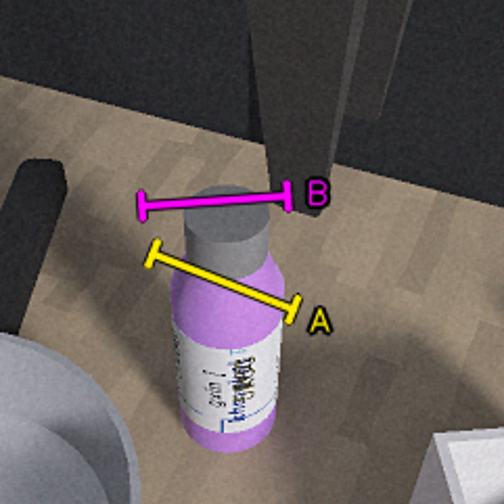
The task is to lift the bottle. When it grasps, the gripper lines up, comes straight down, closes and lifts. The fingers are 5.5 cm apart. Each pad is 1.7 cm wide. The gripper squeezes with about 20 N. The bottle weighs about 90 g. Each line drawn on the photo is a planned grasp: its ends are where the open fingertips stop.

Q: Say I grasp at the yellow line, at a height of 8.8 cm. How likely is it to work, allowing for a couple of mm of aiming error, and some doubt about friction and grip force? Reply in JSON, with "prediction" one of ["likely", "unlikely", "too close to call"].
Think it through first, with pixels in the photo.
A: Open fingertips: [152, 253] and [293, 309]
Way in: clear.
The fingers overlap it by 2.5 cm from their tips.
Width at the pads: 3.3 cm
Once gripped, the pads press on it about 25° from head-on.
Weight: about 90 g
Center of mass: [227, 336], 0.7 cm horizontally from the middle of where it's gripped
The pads can hold that.
Answer: {"prediction": "likely"}
